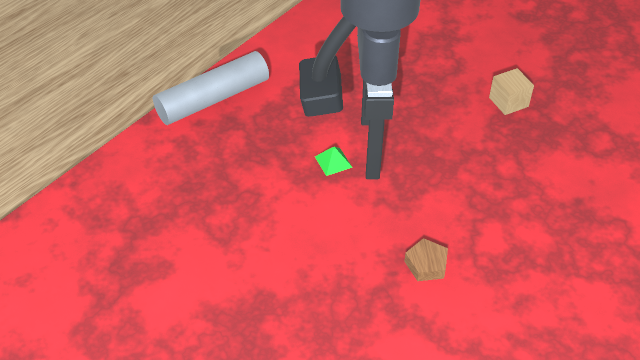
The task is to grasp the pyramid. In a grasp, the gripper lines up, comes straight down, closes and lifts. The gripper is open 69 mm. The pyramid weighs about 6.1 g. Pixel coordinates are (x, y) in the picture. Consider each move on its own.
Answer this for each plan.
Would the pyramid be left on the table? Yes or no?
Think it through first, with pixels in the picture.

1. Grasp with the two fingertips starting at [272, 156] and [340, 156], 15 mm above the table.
Way in: clear.
The fingers overlap it by 6 mm from their tips.
They meet a corner or a slope.
That's too steep for friction to hold.
Answer: Yes

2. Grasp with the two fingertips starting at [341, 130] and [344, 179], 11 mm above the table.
Way in: clear.
The fingers overlap it by 9 mm from their tips.
They meet a corner or a slope.
That's too steep for friction to hold.
Answer: Yes
